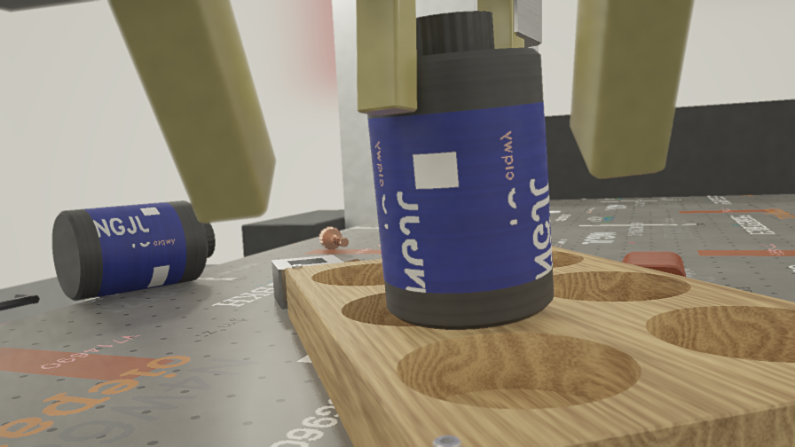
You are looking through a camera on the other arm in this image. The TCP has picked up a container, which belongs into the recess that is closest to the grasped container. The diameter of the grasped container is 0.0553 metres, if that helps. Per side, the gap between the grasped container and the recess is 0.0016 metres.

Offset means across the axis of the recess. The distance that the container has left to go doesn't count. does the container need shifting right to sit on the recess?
no
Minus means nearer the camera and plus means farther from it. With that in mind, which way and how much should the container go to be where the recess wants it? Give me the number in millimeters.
+10.7 mm
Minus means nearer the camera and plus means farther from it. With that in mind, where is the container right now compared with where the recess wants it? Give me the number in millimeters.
-10.7 mm
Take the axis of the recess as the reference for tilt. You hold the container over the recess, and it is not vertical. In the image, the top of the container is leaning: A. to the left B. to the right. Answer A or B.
A
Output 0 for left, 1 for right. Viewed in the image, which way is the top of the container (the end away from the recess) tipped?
0
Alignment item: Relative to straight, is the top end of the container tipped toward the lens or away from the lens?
The top end is tipped 5° toward the lens.
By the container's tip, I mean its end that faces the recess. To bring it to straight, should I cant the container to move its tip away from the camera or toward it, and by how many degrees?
Tip toward the camera, 5°
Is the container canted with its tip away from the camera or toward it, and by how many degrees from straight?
Tip away from the camera, 5°
